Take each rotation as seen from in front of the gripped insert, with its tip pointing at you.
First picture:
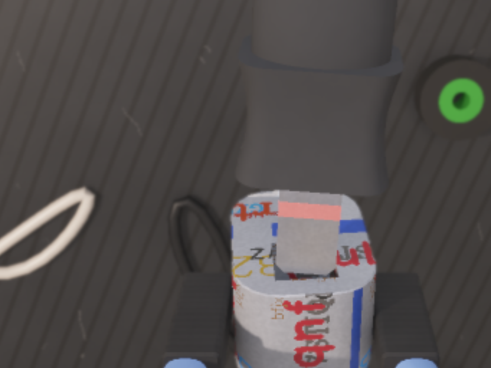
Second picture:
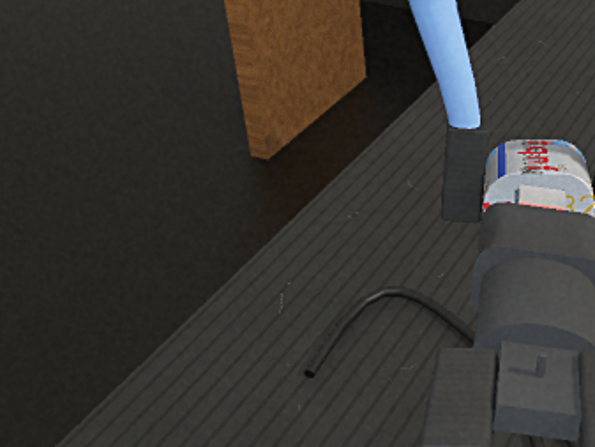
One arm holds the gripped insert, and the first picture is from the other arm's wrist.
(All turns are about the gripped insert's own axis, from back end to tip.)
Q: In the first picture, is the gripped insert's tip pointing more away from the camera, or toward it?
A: away
